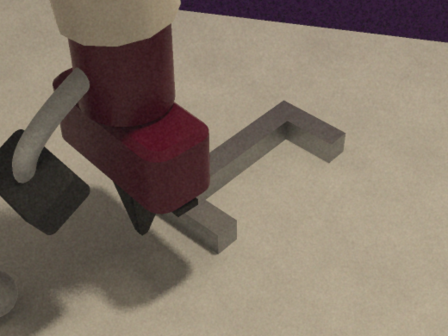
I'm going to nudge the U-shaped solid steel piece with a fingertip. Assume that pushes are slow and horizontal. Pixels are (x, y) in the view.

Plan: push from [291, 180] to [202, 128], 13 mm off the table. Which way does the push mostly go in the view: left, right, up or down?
left

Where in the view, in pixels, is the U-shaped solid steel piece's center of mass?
[243, 164]

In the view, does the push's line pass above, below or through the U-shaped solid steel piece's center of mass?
Above it

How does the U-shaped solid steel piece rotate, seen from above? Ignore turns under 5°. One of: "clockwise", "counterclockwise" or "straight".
counterclockwise
